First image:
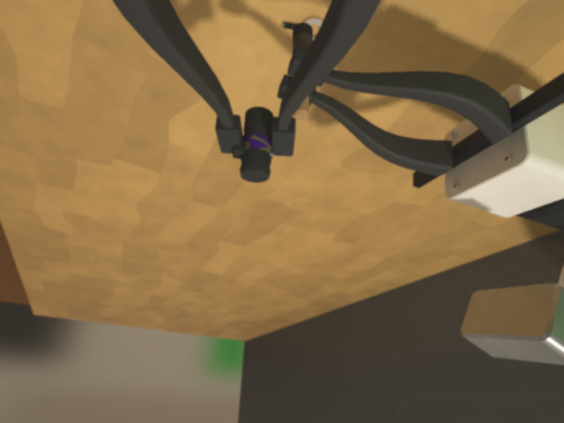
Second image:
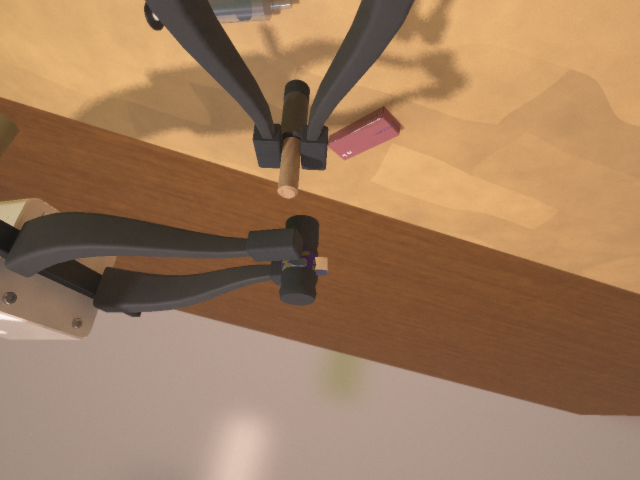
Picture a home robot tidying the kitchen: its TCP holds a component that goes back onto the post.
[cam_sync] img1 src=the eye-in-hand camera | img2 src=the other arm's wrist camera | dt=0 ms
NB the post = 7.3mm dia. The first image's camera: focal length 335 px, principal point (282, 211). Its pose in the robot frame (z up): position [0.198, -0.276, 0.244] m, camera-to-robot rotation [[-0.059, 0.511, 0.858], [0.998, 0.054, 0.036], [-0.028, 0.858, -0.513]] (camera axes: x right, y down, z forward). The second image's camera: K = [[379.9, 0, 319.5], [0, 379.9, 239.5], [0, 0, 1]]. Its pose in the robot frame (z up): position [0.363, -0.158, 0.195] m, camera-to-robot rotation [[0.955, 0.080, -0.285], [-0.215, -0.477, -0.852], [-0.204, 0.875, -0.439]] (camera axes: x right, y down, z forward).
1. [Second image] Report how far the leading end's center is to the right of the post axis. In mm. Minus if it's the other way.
6.6
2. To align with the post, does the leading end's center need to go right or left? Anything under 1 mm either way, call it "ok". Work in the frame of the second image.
Left
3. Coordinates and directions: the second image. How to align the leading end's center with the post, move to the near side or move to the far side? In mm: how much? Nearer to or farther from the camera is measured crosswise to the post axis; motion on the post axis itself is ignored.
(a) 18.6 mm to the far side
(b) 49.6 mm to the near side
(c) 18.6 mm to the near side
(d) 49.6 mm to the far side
c
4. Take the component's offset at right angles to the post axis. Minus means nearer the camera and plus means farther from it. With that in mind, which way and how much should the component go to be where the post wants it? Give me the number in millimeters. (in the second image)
-18.6 mm
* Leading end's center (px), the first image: (259, 115)
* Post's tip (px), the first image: (301, 116)
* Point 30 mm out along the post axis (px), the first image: (299, 172)
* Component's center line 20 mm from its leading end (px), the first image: (256, 152)
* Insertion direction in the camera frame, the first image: [0.04, -0.93, 0.36]
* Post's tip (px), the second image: (287, 193)
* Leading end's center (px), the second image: (302, 223)
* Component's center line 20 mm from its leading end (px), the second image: (299, 268)
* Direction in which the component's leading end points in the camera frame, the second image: [0.04, -0.88, 0.48]
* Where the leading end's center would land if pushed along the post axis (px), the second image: (302, 222)
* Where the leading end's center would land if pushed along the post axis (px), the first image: (259, 114)
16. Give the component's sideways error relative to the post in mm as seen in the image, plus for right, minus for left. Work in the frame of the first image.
-19.7 mm
